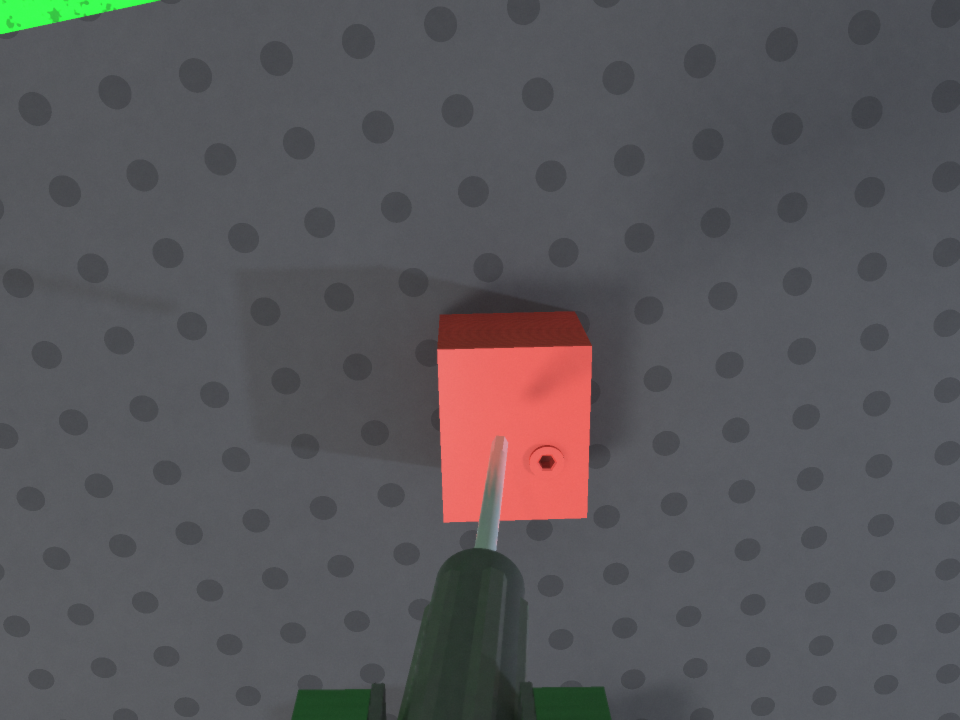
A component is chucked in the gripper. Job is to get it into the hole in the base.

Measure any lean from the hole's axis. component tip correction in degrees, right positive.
-5

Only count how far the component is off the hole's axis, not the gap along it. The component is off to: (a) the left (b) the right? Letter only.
a

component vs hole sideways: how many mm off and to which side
11 mm, left

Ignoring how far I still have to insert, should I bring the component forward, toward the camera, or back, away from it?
I should bring it back.

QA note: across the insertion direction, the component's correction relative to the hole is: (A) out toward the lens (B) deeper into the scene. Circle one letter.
B

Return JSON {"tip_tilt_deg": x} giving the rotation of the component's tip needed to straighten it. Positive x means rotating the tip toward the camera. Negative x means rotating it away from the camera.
{"tip_tilt_deg": 4}
